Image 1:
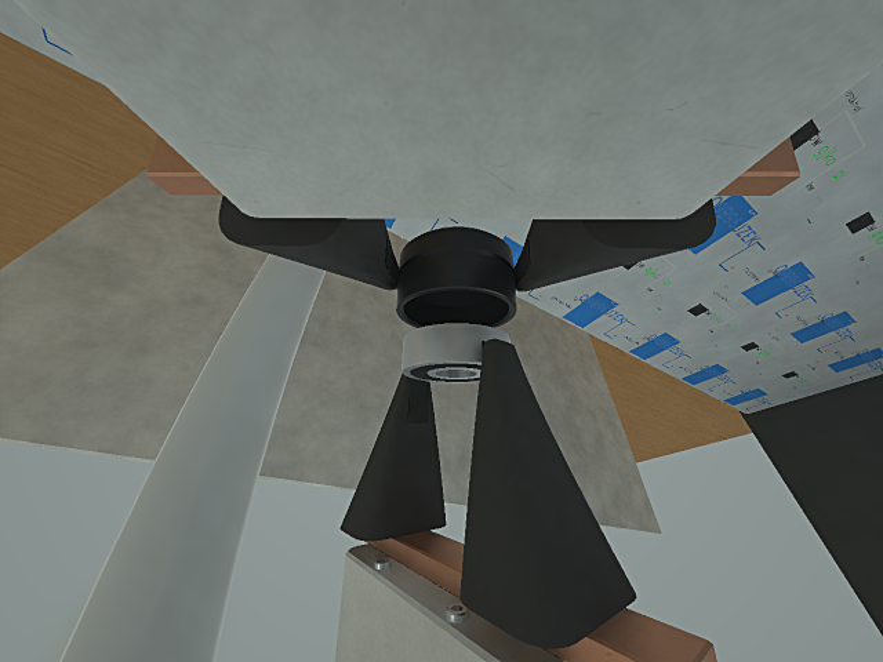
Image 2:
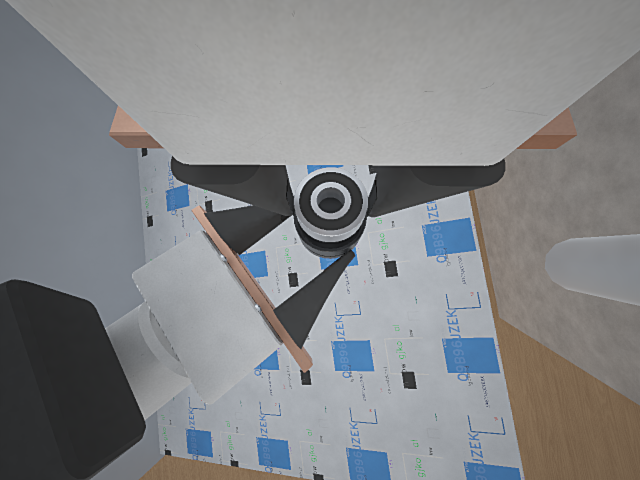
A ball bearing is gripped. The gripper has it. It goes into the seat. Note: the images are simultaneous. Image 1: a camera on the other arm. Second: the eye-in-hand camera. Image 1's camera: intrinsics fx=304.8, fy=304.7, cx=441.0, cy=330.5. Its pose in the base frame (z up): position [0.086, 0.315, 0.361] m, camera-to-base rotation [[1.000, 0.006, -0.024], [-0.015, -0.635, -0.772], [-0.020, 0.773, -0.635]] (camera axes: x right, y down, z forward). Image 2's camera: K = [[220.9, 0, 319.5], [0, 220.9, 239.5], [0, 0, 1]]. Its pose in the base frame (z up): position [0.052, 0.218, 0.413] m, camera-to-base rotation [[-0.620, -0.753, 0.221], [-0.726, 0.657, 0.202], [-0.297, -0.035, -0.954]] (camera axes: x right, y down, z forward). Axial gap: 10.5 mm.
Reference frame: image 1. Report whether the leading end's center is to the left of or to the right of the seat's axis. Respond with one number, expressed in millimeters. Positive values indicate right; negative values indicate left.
0.1
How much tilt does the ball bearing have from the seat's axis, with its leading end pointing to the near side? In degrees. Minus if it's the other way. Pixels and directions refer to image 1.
0
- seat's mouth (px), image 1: [456, 315]
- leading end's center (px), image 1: [456, 341]
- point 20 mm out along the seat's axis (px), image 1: [456, 367]
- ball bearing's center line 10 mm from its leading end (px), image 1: [456, 369]
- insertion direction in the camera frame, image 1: [0.01, -0.94, 0.33]
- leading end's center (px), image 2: [330, 209]
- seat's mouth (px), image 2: [330, 216]
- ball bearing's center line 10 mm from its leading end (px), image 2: [330, 201]
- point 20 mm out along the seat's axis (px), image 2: [330, 202]
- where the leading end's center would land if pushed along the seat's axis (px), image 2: [330, 216]
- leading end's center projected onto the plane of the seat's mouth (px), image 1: [456, 315]
